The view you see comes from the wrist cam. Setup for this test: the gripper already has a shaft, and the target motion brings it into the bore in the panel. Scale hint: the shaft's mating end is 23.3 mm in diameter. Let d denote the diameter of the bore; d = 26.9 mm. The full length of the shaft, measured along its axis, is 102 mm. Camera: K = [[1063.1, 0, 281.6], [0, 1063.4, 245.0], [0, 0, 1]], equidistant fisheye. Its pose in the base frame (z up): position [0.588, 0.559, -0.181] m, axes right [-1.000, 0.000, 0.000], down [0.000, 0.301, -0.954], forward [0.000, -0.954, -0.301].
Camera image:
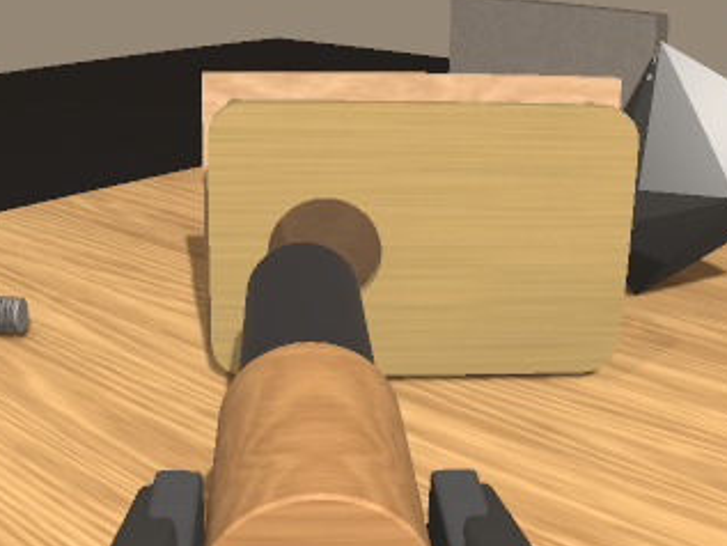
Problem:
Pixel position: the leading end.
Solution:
[303, 296]
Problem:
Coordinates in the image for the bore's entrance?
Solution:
[324, 253]
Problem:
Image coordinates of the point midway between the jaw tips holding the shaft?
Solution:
[315, 524]
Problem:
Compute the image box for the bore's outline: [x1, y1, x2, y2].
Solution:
[268, 198, 381, 306]
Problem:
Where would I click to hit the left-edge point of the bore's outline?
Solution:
[267, 258]
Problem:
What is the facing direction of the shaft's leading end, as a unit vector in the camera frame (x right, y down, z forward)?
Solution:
[0.00, -0.30, 0.95]
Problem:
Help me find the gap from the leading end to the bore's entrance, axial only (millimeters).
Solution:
33 mm
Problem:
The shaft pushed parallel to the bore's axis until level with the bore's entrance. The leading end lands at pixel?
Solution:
[300, 247]
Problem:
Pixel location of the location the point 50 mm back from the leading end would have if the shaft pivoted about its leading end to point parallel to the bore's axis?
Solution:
[308, 404]
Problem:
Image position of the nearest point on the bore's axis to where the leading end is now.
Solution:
[330, 303]
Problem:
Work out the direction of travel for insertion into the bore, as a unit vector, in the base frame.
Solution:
[0.00, -1.00, 0.00]
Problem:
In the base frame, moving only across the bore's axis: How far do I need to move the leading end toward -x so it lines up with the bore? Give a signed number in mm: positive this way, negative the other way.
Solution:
6
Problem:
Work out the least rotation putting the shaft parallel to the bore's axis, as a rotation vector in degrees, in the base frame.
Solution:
[0, 0, 0]
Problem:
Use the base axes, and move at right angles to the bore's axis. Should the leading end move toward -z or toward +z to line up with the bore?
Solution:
-z
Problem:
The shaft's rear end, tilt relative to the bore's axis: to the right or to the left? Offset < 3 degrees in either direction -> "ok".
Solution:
ok
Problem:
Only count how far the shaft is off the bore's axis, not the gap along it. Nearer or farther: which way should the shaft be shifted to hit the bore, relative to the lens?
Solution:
Farther
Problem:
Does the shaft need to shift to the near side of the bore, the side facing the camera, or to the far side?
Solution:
far
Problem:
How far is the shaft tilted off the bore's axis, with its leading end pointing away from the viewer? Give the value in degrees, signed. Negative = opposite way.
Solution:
0
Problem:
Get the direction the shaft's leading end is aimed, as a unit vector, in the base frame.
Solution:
[0.00, -1.00, 0.00]
